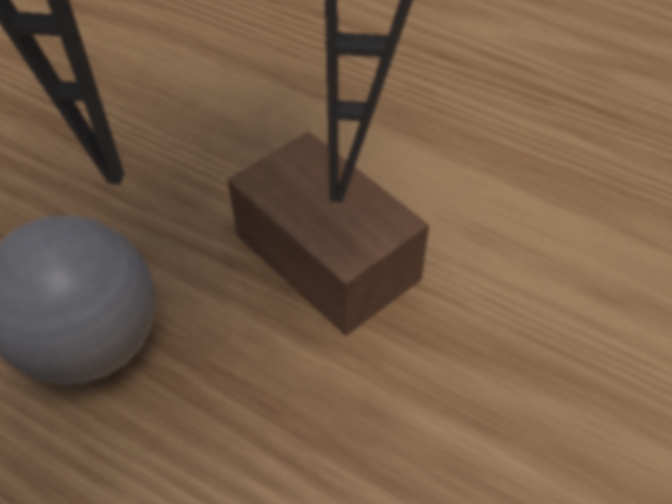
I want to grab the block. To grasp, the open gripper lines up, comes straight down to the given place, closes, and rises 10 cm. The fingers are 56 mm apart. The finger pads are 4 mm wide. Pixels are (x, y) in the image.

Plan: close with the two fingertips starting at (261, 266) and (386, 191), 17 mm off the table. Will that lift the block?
Yes.
